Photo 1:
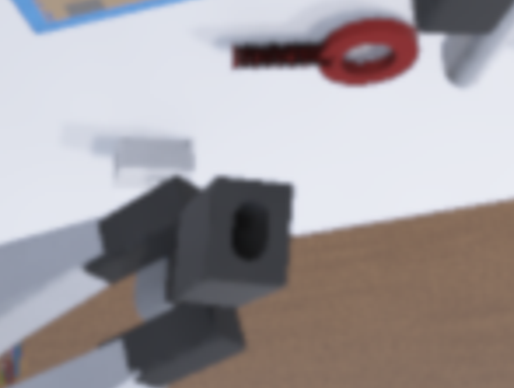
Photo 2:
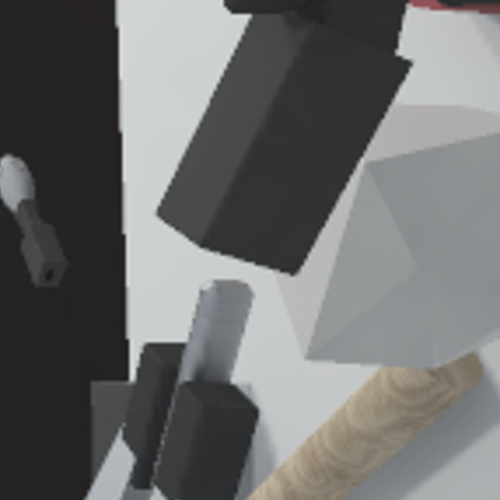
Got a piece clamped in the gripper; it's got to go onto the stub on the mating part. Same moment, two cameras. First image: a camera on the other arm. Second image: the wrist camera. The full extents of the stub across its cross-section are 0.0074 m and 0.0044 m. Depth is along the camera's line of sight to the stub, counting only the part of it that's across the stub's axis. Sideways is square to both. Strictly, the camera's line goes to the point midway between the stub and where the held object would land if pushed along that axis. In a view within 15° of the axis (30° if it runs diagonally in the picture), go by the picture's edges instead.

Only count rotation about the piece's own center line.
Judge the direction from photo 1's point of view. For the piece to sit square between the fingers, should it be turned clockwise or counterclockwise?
Counterclockwise

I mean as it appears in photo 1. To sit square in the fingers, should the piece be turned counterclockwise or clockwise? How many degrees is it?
Counterclockwise, 15°
